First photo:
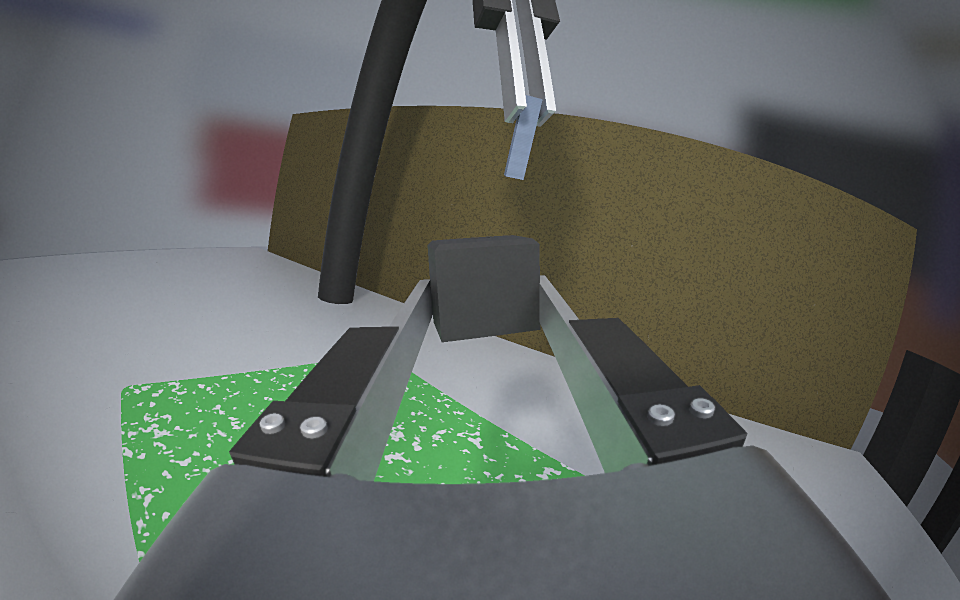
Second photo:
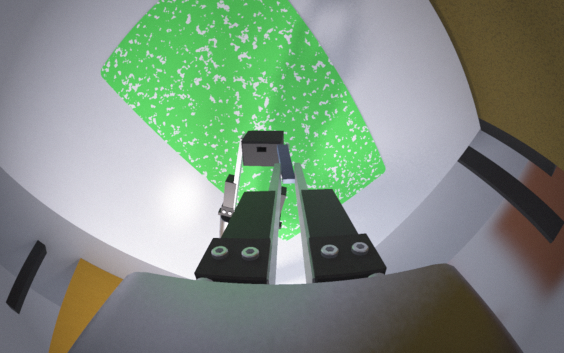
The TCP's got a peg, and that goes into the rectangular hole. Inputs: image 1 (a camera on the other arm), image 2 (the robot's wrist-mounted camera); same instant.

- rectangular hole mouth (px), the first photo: x=477, y=238
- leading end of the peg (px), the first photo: x=513, y=177
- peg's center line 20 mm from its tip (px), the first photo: x=523, y=136
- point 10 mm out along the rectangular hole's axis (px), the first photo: x=476, y=214
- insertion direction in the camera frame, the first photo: [0.05, 0.97, 0.24]
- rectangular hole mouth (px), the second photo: x=261, y=149
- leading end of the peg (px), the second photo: x=282, y=146
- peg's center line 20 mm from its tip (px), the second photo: x=285, y=162
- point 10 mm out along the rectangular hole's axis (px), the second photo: x=259, y=153
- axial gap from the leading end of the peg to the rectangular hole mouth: 26.6 mm
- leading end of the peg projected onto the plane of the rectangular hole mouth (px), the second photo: x=283, y=135
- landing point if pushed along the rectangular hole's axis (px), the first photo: x=516, y=233

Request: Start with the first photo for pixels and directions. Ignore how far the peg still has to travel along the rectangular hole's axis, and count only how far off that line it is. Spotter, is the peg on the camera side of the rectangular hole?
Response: No

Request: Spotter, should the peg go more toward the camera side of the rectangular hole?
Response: Yes

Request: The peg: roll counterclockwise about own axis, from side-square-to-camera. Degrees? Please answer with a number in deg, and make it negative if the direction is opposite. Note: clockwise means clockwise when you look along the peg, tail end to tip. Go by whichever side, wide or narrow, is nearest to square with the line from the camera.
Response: 14

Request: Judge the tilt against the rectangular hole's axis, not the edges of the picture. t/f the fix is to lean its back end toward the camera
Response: false

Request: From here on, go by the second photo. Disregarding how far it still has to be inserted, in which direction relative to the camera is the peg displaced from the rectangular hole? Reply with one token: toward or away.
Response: toward

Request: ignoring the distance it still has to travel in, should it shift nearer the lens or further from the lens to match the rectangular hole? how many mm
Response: further from the lens, 19.9 mm

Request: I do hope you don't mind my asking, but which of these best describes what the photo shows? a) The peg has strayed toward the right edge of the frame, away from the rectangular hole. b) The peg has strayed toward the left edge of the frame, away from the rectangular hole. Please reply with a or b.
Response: a

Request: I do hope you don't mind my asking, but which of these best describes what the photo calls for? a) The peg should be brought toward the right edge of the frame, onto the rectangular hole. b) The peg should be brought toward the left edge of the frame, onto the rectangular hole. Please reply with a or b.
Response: b
